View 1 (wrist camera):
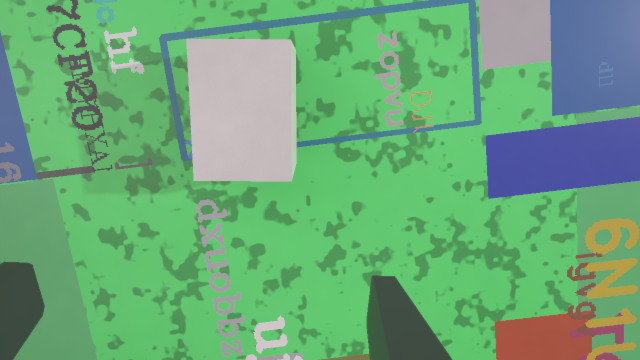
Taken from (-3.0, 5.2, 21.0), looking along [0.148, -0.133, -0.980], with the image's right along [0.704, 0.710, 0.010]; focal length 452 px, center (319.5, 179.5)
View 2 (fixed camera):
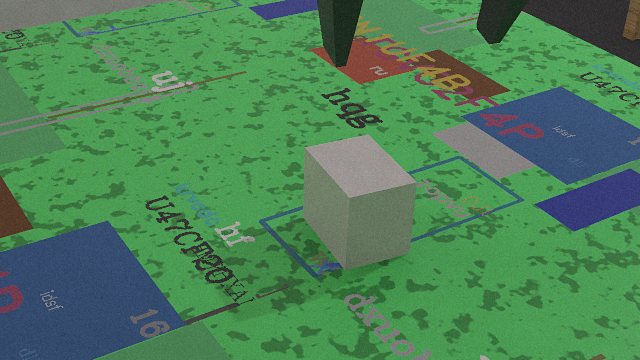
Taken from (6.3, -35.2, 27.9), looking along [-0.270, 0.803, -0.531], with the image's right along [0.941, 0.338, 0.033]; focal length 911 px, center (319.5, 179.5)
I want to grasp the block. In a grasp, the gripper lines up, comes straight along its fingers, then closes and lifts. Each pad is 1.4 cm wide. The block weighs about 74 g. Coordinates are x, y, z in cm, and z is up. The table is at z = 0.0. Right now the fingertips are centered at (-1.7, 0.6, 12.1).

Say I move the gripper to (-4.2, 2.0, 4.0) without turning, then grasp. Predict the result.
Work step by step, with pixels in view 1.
Open fingertips: (139, 123) and (326, 131)
Their height above the table: 4.0 cm
Way in: clear.
The fingers overlap it by 0.5 cm from their tips.
Width at the pads: 3.6 cm
Once gripped, the pads press on it head-on.
Weight: about 74 g
Center of mass: (249, 109)
The pads can hold that.
Answer: It's held firmly, and lifts cleanly.
